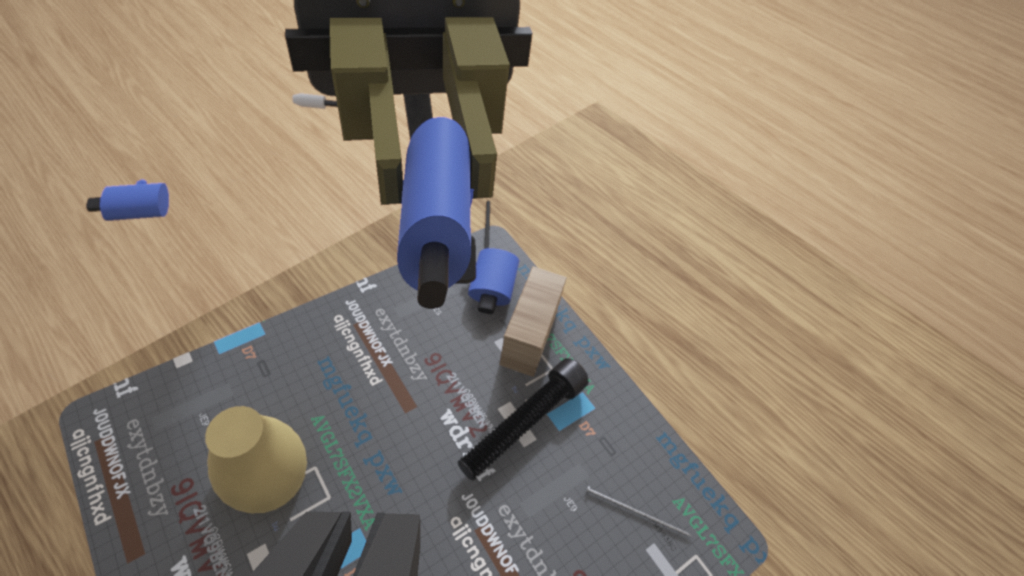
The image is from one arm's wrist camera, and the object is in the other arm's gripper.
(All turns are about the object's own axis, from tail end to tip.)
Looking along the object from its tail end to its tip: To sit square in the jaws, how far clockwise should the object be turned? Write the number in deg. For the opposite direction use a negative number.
8
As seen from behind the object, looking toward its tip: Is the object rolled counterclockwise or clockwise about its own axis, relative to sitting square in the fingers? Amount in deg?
counterclockwise, 8°
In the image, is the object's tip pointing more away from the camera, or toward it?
toward
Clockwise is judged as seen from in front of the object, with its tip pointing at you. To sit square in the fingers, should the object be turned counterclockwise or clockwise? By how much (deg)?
counterclockwise, 8°
